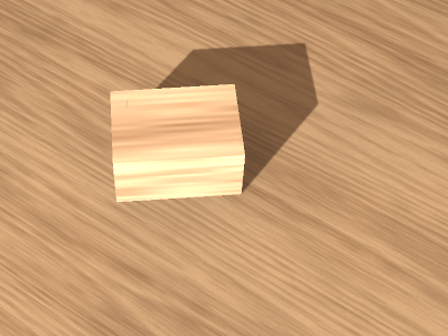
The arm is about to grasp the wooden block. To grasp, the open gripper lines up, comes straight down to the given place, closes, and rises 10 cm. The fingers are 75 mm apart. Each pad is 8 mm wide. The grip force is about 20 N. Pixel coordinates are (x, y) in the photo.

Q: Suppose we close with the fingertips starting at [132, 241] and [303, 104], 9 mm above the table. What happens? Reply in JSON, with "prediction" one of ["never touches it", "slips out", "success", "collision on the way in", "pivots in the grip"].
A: {"prediction": "slips out"}
